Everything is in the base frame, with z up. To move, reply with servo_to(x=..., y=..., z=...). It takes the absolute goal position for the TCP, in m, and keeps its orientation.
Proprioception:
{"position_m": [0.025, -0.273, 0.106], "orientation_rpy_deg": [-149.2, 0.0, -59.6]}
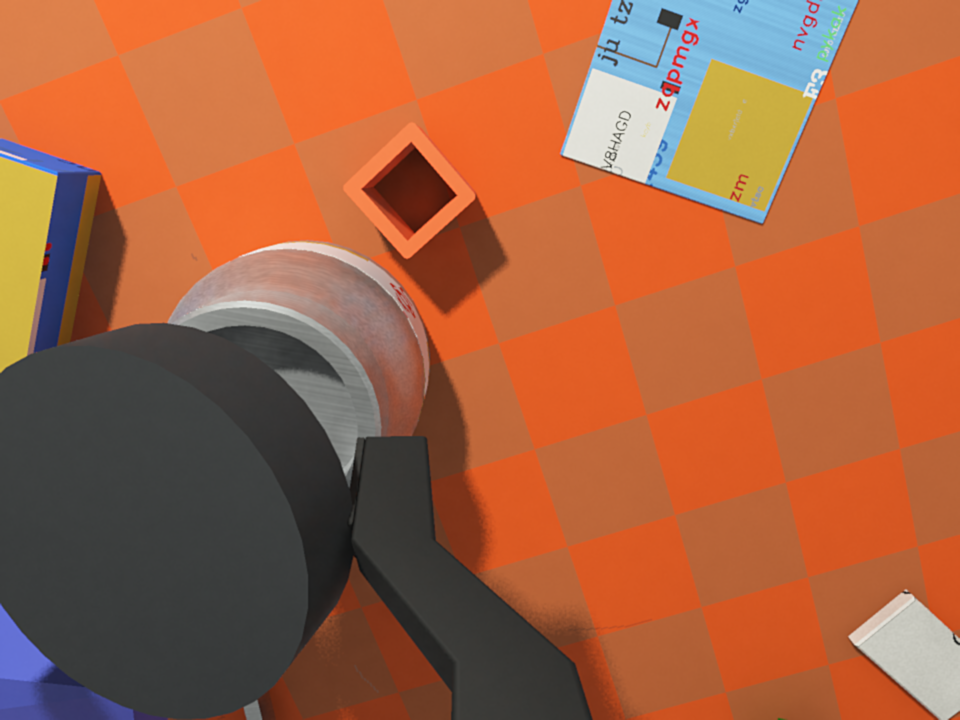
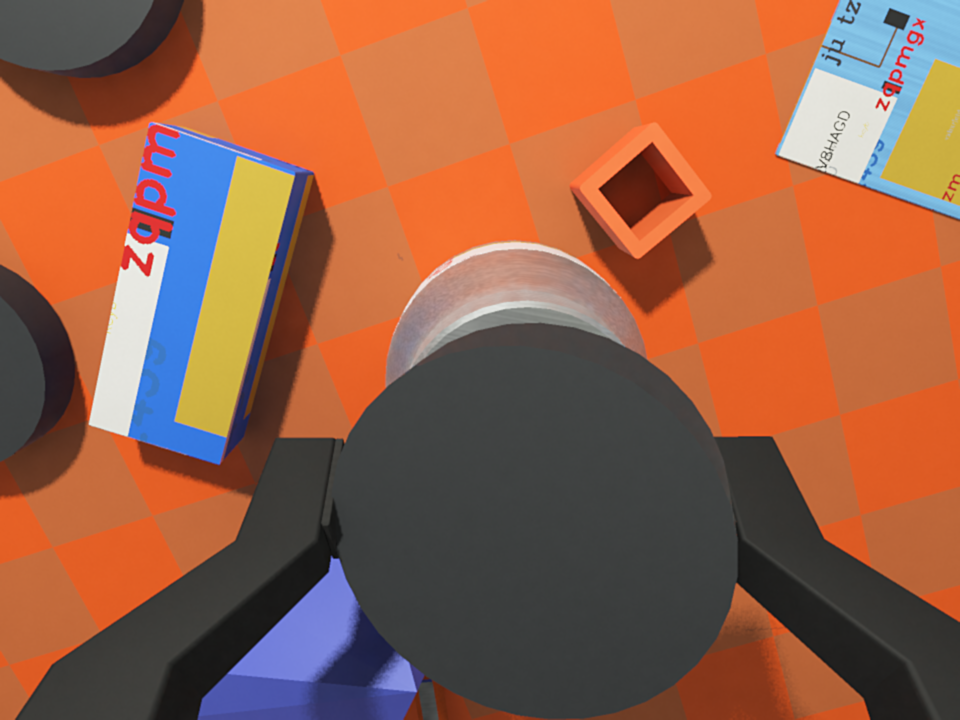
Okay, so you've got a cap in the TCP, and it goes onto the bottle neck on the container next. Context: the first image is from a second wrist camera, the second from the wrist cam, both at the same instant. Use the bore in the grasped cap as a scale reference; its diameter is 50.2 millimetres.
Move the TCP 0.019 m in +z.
servo_to(x=0.025, y=-0.273, z=0.125)

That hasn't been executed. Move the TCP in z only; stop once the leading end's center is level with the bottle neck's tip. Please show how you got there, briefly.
Now at [0.025, -0.273, 0.106]
Move by [0.000, 0.000, -0.031]
x: 0.025 + 0.000 = 0.025
y: -0.273 + 0.000 = -0.273
z: 0.106 - 0.031 = 0.075
=> servo_to(x=0.025, y=-0.273, z=0.075)
